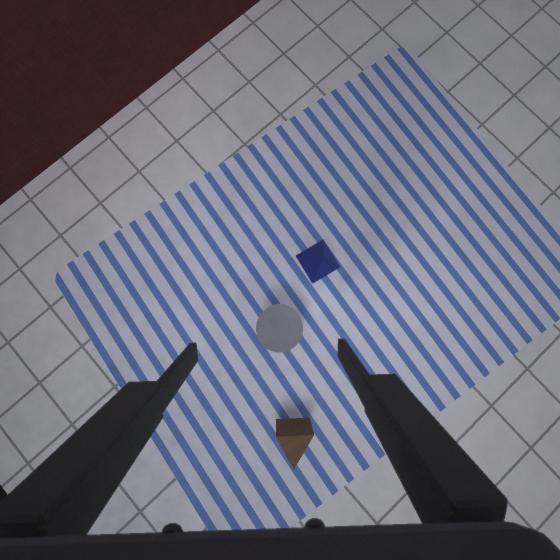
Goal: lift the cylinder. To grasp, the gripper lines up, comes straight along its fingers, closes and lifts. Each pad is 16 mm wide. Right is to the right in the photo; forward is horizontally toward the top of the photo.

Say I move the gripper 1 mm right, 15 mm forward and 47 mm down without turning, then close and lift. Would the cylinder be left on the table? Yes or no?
No

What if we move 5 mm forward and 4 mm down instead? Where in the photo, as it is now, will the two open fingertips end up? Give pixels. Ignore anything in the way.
[199, 344] and [336, 340]

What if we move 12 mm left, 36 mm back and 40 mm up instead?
[146, 436] and [337, 430]

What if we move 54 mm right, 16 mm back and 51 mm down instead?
[270, 354] and [377, 351]
